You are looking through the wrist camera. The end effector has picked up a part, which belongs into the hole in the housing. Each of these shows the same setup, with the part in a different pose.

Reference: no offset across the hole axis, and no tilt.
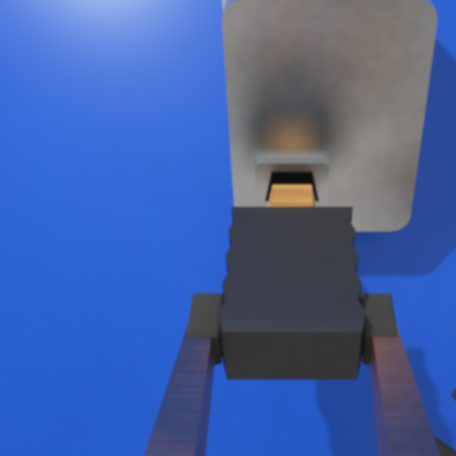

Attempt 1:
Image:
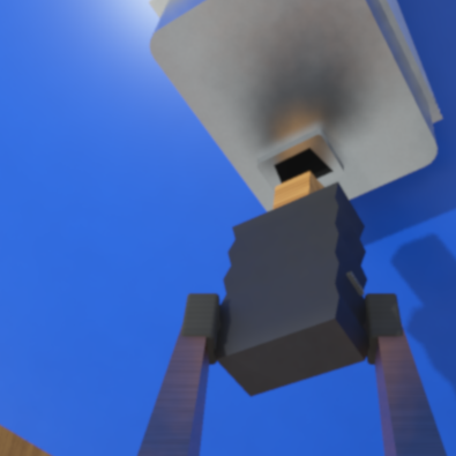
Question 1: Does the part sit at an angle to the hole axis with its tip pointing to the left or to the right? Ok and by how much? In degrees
0°
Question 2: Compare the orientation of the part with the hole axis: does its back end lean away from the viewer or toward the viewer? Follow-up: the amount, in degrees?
0°
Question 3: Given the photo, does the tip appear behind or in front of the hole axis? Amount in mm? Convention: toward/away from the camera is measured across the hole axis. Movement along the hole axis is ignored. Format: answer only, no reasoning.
behind, 3 mm

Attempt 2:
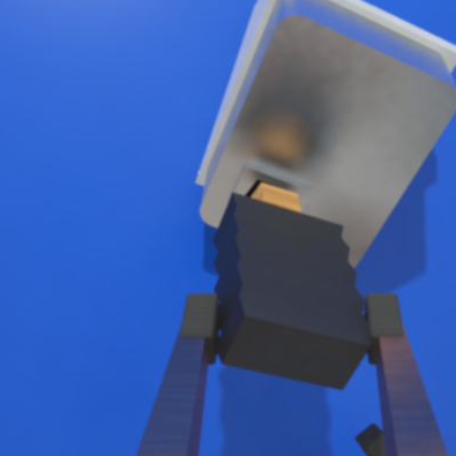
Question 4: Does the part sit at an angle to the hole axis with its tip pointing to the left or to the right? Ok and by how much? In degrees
left, 6°
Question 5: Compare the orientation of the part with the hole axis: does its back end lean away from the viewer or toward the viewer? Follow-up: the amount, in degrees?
toward, 1°
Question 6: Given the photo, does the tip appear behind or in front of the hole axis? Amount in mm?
in front, 5 mm

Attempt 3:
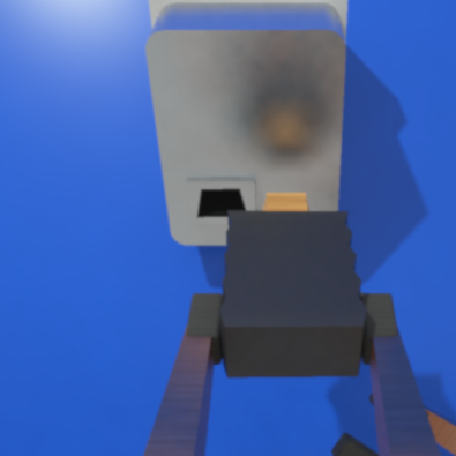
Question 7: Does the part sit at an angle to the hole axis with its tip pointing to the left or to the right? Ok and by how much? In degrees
left, 1°
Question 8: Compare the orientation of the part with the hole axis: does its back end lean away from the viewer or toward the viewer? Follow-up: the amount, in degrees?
toward, 2°
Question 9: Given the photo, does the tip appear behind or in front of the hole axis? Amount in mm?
in front, 10 mm

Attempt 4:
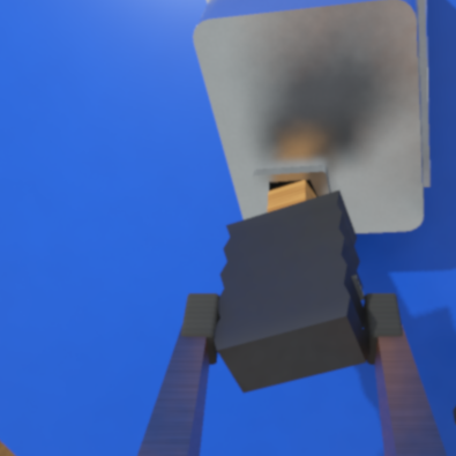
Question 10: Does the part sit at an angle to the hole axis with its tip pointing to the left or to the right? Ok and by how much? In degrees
left, 6°
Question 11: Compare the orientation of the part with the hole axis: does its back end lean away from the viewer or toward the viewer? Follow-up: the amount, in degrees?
toward, 7°
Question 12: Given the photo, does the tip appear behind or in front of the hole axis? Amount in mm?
0 mm

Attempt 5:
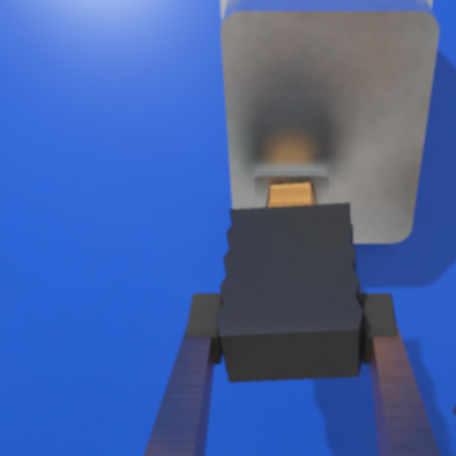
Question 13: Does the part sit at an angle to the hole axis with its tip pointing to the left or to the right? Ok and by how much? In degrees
0°
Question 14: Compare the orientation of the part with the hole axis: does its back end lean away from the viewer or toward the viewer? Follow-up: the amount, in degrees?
0°
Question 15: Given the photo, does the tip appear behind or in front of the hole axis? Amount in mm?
in front, 2 mm

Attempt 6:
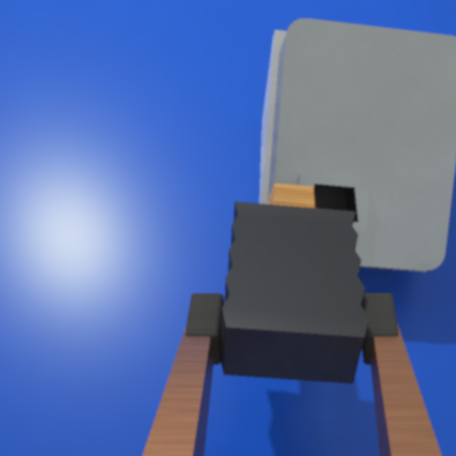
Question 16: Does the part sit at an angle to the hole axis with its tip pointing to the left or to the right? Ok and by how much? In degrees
right, 5°
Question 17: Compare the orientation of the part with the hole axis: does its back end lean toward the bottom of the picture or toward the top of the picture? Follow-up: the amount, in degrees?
down, 33°
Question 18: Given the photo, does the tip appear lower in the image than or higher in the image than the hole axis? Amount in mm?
higher, 1 mm

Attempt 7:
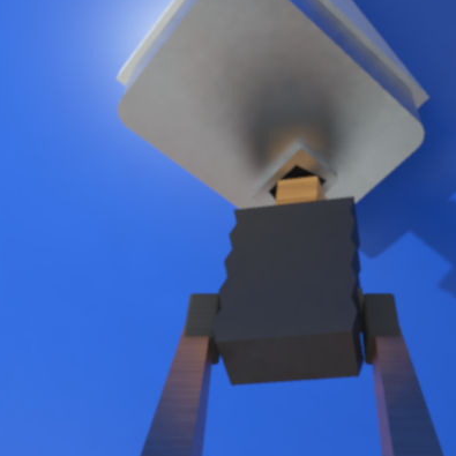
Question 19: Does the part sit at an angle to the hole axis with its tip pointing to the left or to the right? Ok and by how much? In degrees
right, 3°
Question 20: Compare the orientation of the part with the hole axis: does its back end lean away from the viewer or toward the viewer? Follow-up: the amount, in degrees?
away, 3°
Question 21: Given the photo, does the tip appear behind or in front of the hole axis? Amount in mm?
0 mm
